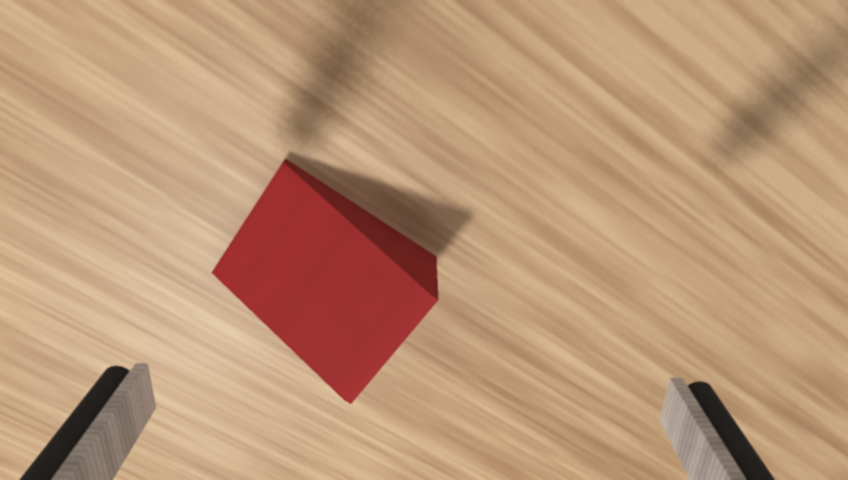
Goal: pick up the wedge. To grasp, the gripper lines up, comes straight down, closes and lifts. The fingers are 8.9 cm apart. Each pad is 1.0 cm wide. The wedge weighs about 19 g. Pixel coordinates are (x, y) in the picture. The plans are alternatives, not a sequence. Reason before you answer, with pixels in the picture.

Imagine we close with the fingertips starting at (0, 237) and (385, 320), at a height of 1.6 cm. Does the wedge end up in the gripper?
Way in: a finger hits the wedge at (389, 345).
Answer: No.

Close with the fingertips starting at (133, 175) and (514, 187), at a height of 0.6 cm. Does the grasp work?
Way in: clear.
The fingers overlap it by 0.3 cm from their tips.
They meet a corner or a slope.
That's too steep for friction to hold.
Answer: No.
